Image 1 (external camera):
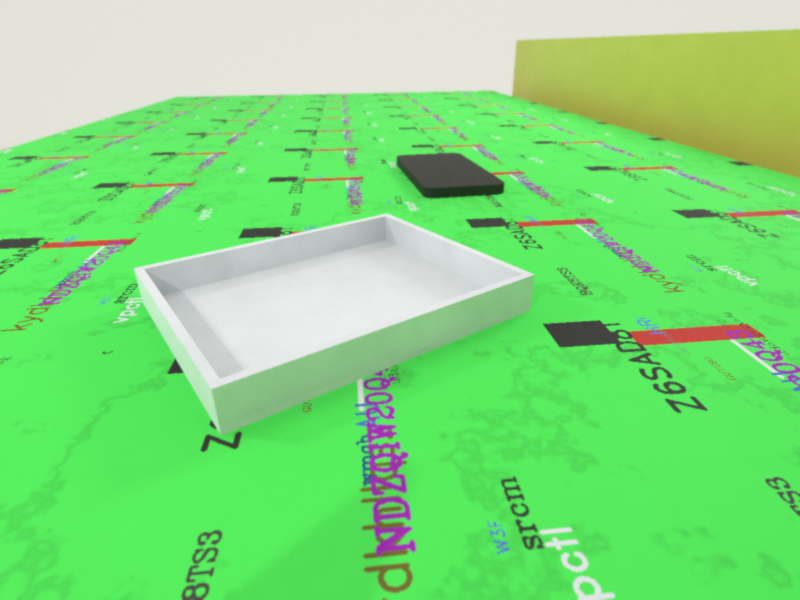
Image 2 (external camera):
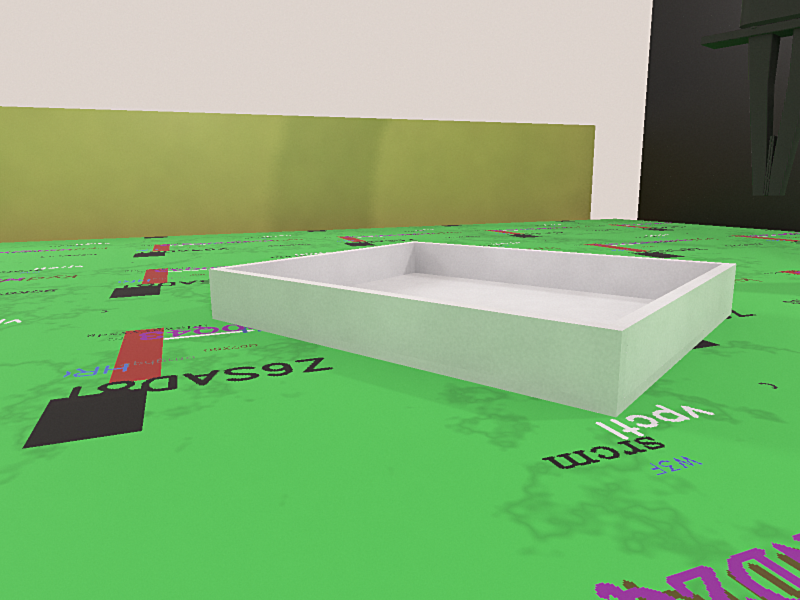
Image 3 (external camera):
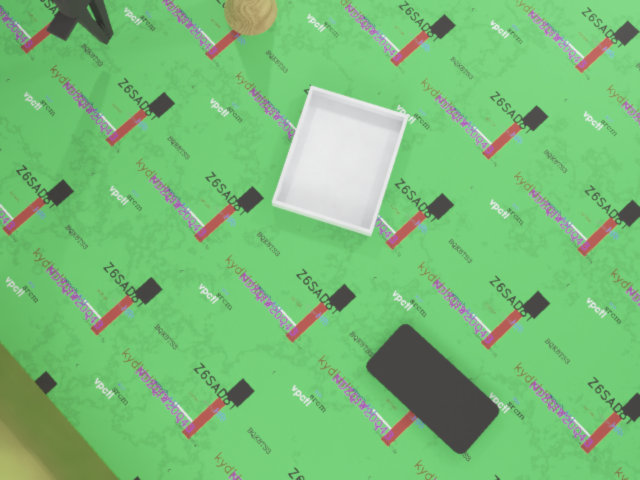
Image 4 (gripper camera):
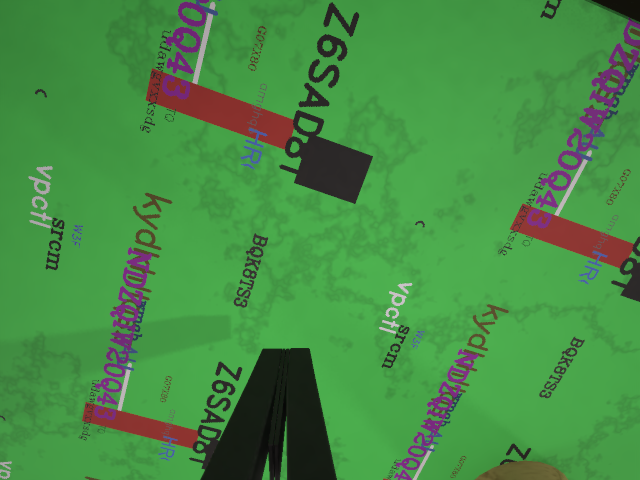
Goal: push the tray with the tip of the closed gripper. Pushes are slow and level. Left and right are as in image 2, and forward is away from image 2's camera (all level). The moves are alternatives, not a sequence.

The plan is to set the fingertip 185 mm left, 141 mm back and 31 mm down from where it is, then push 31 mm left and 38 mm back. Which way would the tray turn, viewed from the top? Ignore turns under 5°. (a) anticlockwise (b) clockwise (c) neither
c

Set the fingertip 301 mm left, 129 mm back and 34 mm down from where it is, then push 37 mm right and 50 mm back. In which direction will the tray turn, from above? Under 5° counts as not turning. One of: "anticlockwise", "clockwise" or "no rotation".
no rotation

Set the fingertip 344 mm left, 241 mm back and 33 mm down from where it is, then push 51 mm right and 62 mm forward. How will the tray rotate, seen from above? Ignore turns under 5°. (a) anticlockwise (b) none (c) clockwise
c

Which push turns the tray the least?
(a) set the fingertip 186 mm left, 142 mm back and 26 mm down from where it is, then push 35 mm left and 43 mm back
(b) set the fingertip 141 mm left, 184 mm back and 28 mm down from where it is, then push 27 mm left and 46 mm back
(a)
